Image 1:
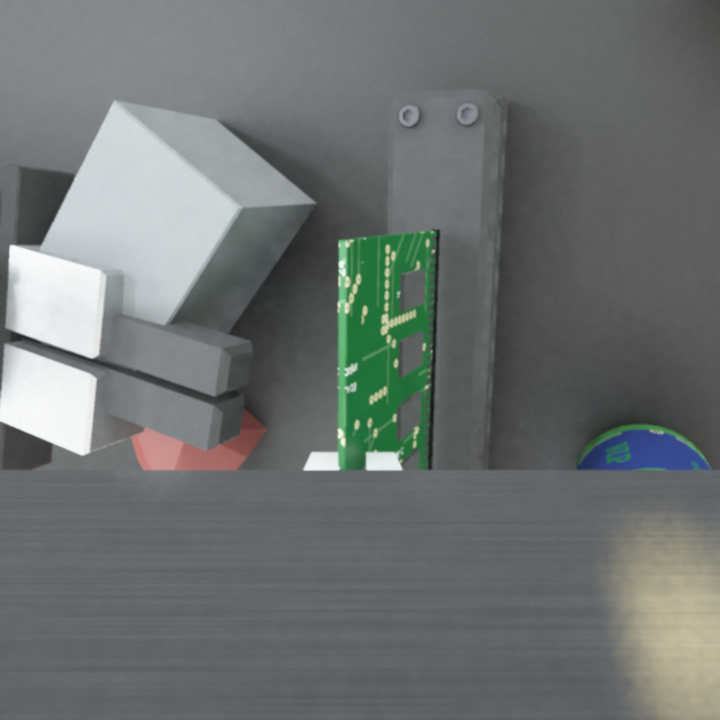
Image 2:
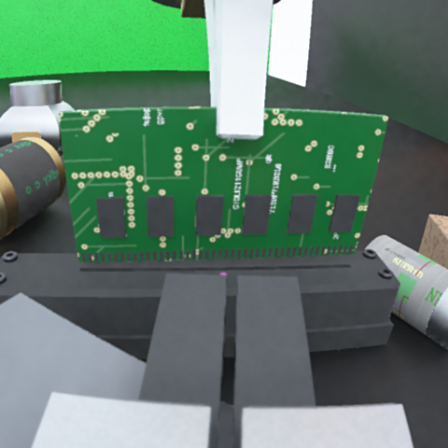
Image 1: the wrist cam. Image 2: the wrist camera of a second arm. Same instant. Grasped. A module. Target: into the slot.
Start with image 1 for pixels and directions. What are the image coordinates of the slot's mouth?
(430, 410)
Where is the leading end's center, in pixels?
(426, 415)
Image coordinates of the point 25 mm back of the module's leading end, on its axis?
(389, 448)
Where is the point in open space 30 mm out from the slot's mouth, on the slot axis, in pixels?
(401, 454)
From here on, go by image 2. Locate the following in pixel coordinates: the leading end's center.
(222, 258)
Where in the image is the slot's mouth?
(221, 268)
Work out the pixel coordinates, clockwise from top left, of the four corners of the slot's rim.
(86, 268), (344, 264), (347, 267), (85, 271)
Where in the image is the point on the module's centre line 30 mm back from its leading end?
(229, 171)
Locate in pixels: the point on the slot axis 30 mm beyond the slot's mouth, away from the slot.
(228, 179)
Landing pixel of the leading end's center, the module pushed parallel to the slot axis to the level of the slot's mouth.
(221, 268)
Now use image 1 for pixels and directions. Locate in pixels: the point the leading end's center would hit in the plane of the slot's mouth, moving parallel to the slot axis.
(430, 410)
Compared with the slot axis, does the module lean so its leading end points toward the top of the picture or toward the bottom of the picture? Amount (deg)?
Down, 1 deg
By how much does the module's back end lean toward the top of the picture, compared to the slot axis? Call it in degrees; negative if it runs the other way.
1
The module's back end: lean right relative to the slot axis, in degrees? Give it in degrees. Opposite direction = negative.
-7
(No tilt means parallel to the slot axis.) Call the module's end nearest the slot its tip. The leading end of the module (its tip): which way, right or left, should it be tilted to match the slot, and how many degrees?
Left, 7°
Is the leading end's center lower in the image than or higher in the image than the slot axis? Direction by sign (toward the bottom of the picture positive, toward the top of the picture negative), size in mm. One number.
0.0
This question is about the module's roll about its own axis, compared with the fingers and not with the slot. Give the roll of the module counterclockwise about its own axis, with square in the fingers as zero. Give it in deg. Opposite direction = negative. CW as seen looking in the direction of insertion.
-1
